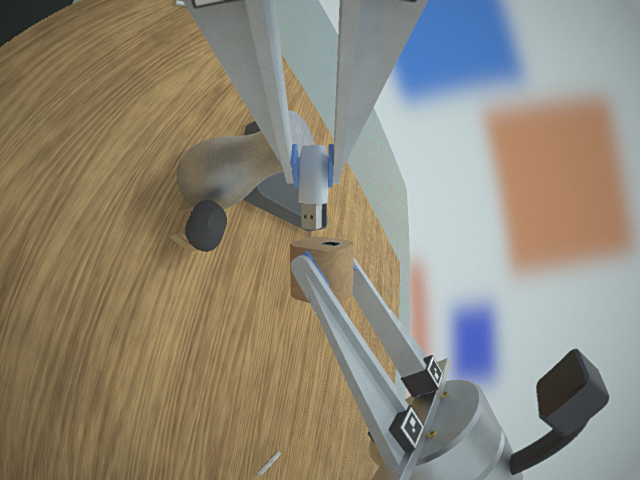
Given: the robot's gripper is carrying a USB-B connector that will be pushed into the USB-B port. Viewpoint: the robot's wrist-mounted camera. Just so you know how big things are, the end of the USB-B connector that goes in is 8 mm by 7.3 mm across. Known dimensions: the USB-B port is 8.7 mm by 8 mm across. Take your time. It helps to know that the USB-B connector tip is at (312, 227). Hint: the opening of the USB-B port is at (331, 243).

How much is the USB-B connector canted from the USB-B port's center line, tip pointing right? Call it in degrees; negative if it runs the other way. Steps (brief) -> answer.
Tip at (312, 227)
30 mm back along its center line: (313, 164)
If it were straight, that would be at (313, 164)
The difference has a component of 0.5 px right
At about 2.14 px/mm, that's 0.5 / 2.14 = 0.2 mm
Its rear end leans asin(0.2 / 30) = 0° that way
Answer: 0
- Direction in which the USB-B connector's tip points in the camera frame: [-0.02, 0.98, 0.21]
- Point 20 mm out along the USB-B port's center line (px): (332, 204)
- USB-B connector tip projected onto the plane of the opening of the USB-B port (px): (312, 247)
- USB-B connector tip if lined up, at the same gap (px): (331, 225)
